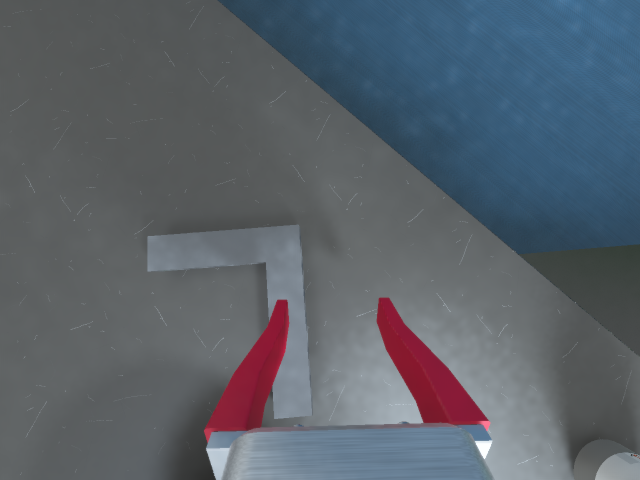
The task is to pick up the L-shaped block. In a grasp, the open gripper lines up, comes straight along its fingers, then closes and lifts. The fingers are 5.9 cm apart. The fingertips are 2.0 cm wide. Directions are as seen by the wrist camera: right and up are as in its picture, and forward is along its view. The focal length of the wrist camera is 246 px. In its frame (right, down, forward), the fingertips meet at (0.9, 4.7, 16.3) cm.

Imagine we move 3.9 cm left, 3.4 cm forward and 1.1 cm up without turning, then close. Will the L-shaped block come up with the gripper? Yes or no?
Yes

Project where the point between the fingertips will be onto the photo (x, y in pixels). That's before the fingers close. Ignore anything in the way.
(281, 285)

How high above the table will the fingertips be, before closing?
1.9 cm
